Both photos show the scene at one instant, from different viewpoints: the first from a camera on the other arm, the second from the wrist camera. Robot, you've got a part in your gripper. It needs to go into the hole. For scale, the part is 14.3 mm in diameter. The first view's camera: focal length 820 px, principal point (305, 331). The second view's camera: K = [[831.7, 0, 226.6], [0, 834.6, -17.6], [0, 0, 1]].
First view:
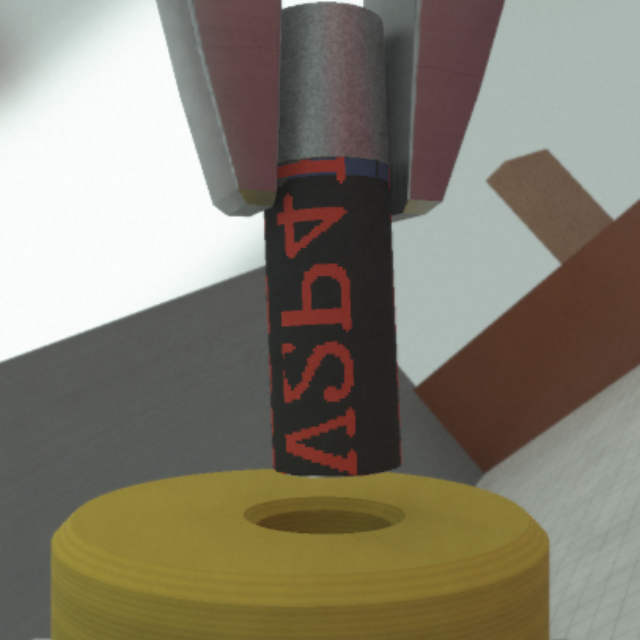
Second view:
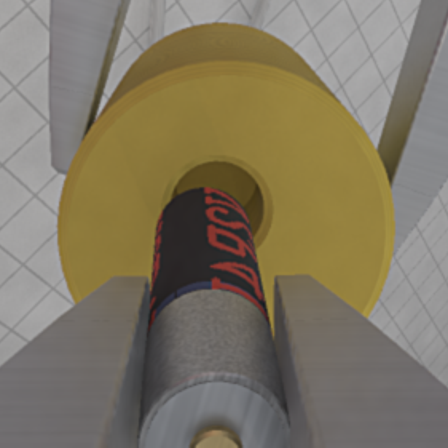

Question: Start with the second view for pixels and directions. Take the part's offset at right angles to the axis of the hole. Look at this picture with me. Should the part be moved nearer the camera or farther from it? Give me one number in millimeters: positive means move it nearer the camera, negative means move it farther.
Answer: +1.9 mm
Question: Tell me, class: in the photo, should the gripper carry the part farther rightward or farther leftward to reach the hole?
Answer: It should carry it farther rightward.
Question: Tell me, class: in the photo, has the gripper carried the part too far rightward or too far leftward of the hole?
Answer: It has carried it too far leftward.
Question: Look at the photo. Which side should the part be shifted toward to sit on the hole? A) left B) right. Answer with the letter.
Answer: B
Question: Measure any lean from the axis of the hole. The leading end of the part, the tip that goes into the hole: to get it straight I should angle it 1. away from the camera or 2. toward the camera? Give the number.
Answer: 1
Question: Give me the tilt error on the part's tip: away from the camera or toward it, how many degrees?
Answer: Toward the camera, 3°
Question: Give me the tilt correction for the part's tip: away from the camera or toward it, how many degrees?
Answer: Away from the camera, 3°
